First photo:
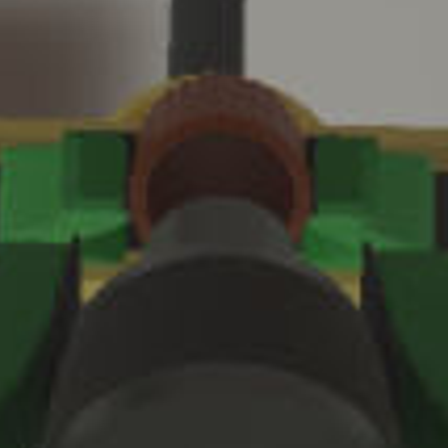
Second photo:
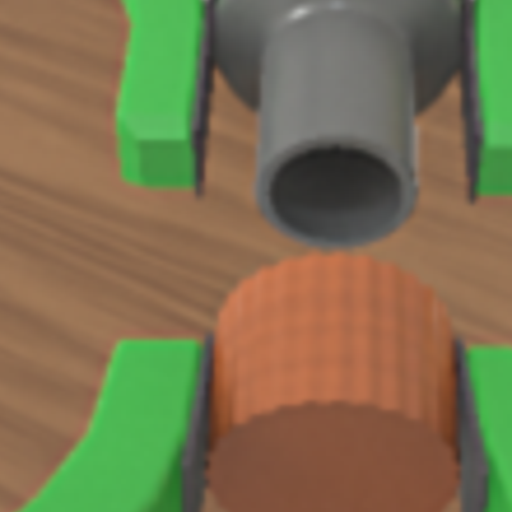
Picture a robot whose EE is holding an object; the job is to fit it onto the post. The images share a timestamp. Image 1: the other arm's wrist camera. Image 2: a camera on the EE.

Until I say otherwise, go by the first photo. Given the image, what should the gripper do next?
It's lined up and straight, so slide it straight on.
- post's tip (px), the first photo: (220, 268)
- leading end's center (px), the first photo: (220, 200)
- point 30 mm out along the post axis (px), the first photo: (220, 161)
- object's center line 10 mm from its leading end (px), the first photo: (220, 168)
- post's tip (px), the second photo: (336, 195)
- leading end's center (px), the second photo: (334, 333)
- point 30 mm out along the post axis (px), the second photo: (333, 447)
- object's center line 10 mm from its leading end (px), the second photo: (333, 424)
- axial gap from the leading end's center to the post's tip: 18 mm
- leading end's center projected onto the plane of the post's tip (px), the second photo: (336, 195)
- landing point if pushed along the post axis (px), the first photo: (220, 268)
